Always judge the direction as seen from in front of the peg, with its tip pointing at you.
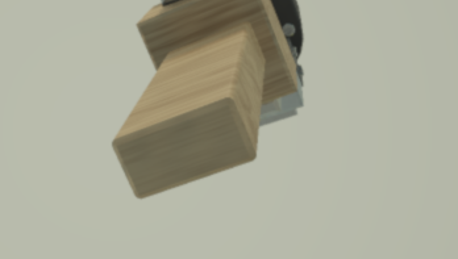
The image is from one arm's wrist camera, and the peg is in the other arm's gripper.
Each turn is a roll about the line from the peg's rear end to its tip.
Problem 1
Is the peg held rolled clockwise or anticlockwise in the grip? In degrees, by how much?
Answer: Anticlockwise, 2°
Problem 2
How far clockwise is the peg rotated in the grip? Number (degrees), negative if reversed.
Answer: -2
